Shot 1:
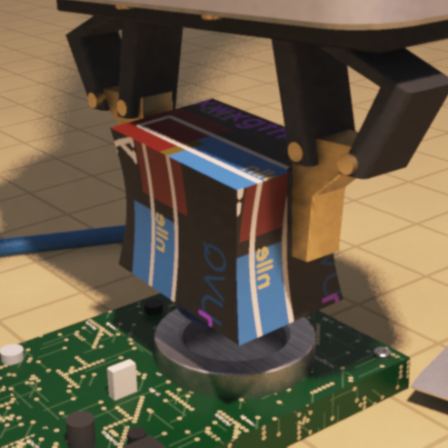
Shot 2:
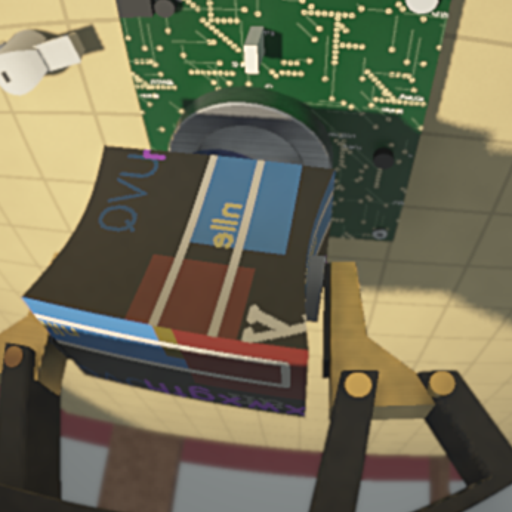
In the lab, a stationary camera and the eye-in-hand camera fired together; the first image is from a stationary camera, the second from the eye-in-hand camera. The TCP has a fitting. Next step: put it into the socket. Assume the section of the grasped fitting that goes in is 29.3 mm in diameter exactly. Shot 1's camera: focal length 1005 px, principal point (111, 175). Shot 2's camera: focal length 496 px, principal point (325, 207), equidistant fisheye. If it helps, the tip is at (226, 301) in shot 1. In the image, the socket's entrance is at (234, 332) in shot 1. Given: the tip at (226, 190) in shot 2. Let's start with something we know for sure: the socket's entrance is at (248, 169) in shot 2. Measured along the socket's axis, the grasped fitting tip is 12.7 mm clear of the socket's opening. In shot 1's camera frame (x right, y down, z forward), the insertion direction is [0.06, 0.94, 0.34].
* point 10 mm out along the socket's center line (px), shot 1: (233, 300)
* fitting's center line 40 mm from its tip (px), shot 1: (224, 168)
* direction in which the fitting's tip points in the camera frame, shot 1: [0.06, 0.92, 0.40]
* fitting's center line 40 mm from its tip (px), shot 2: (181, 331)
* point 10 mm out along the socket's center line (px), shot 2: (241, 197)
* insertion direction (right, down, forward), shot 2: [0.06, -0.76, 0.65]
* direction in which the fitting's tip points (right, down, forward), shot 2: [0.11, -0.73, 0.67]
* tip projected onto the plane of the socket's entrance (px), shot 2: (235, 155)
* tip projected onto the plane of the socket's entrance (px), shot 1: (226, 342)
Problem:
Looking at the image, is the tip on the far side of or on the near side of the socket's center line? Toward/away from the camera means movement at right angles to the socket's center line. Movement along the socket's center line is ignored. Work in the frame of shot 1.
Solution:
near side
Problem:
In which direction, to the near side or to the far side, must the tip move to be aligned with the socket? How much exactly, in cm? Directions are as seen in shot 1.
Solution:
far side, 0.6 cm
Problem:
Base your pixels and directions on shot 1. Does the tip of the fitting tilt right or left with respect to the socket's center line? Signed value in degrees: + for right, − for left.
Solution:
-0.3
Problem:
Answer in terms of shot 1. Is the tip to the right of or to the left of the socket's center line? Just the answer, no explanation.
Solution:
left
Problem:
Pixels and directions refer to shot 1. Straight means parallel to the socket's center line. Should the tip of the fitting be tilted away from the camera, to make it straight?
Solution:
No
